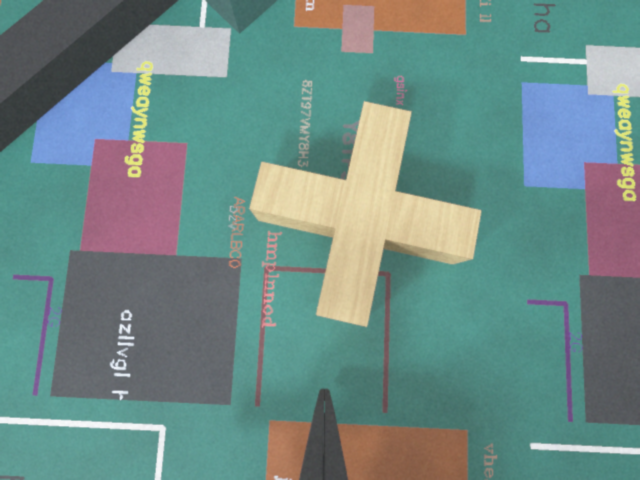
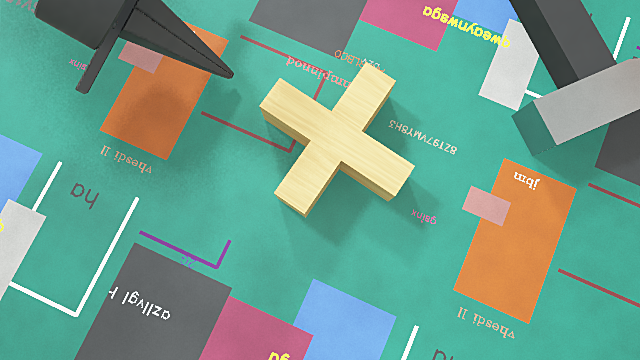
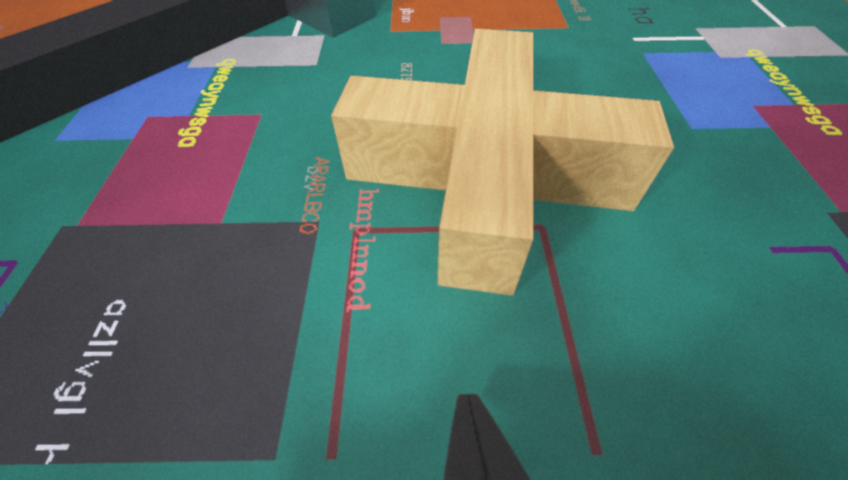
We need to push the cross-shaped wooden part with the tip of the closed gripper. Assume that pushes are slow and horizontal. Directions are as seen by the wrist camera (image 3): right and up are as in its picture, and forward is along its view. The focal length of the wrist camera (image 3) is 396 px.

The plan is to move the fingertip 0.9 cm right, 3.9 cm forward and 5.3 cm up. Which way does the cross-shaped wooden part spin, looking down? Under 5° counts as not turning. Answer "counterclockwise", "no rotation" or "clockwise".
no rotation
